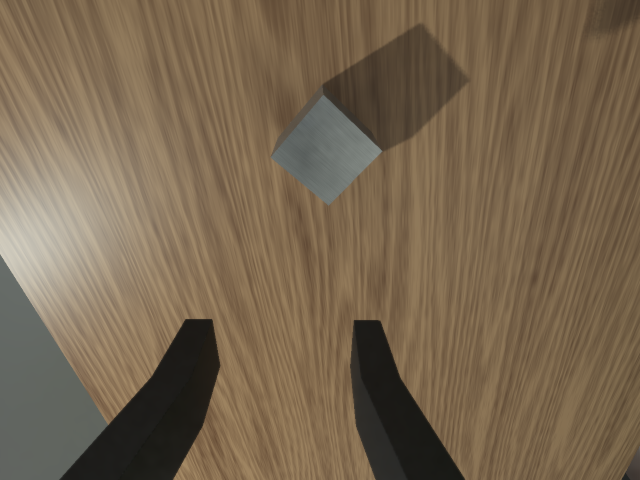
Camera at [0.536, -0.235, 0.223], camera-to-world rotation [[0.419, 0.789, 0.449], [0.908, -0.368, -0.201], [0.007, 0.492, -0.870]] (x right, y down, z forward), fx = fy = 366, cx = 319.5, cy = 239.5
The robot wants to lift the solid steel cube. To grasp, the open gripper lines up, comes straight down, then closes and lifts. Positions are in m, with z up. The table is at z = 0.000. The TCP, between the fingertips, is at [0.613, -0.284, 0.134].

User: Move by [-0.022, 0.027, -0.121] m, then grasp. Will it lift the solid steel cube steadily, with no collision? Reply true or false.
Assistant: false

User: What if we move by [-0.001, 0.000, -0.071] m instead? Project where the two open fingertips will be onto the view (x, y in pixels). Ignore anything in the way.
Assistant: [249, 236] and [339, 237]

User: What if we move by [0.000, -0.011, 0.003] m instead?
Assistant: [186, 360] and [322, 360]

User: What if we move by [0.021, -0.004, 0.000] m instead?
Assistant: [238, 385] and [362, 386]

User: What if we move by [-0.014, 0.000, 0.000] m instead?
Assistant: [193, 315] and [335, 316]

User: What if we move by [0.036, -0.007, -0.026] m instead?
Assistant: [261, 359] and [363, 359]

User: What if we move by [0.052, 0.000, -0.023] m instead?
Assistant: [291, 382] and [391, 382]

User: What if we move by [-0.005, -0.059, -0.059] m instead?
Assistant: [139, 286] and [229, 287]
